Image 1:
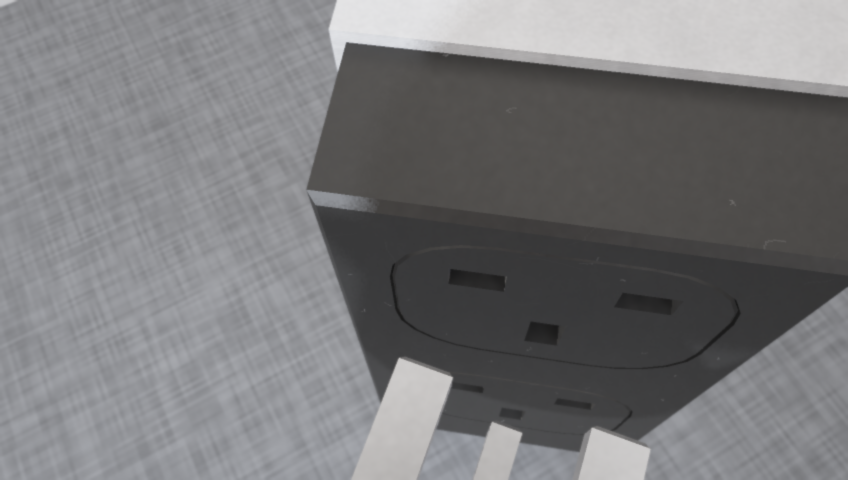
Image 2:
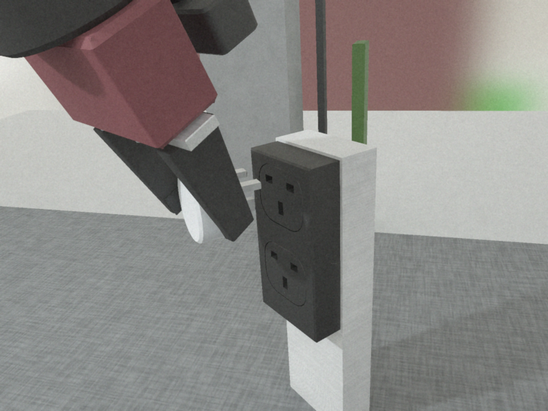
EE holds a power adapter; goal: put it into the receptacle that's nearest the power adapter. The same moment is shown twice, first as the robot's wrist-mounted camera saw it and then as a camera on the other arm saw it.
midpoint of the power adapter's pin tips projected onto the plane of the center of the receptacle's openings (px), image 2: (275, 185)
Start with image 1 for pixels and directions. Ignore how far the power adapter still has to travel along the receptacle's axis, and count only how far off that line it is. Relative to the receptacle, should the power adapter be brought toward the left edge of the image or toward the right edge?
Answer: It should be brought toward the right edge.
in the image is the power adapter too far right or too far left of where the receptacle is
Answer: too far left
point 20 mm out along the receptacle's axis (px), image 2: (253, 206)
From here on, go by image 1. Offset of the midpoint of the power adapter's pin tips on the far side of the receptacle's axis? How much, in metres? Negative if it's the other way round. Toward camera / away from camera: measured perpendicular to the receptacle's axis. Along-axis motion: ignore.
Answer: -0.007
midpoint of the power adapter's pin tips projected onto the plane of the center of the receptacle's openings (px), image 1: (524, 294)
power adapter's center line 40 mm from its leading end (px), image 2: (190, 206)
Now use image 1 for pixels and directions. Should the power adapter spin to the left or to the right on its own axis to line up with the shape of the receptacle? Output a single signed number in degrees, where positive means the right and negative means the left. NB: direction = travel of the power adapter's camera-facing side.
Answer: -1
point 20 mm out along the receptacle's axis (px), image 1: (538, 461)
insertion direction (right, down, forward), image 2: [0.80, -0.28, 0.53]
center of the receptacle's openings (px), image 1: (551, 317)
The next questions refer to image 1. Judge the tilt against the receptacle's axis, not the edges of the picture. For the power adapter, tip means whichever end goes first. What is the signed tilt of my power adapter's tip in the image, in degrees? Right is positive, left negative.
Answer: 11°
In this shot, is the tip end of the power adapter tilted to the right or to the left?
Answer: It's tilted to the right.
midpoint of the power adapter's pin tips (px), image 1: (511, 418)
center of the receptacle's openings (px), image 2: (280, 197)
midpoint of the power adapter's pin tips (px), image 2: (253, 192)
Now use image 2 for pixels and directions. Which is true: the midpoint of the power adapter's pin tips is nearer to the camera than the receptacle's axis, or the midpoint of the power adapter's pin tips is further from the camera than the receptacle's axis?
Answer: further
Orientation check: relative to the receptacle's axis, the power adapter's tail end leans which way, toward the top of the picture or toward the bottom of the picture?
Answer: up
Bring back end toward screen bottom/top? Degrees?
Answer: Toward screen bottom, 4°
